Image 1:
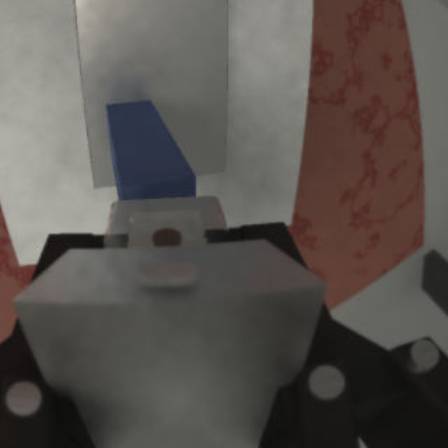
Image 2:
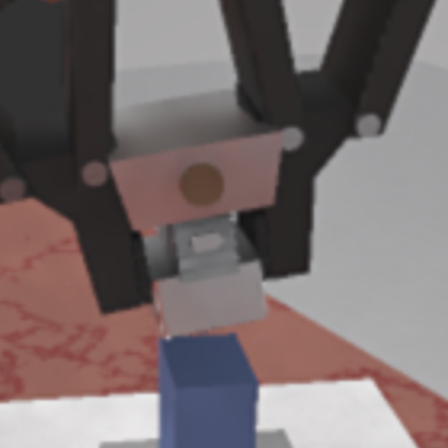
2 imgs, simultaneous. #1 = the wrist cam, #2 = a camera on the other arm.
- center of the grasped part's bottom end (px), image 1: (167, 253)
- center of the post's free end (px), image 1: (161, 223)
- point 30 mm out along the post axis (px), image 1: (193, 315)
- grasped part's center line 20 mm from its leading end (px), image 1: (171, 321)
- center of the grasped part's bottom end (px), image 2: (203, 304)
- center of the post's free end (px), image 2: (207, 359)
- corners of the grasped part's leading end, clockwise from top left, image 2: (145, 291), (240, 272), (269, 318), (162, 340)
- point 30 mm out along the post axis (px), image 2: (213, 226)
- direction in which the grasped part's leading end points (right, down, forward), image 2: [0.08, 0.88, 0.47]
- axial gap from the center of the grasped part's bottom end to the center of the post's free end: 12.6 mm
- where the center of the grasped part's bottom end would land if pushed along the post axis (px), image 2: (201, 357)
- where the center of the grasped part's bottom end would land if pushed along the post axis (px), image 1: (157, 221)
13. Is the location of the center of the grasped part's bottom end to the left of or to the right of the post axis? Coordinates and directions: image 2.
left
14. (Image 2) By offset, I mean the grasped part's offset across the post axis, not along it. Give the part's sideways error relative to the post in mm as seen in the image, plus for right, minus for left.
-1.2 mm
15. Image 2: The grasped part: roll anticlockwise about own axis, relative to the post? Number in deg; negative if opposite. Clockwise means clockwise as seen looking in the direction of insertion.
0
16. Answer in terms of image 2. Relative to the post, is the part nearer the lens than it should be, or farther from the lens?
Farther
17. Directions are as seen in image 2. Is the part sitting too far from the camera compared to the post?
Yes
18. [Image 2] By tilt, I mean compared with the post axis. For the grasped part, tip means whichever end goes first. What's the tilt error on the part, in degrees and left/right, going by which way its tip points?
10° right
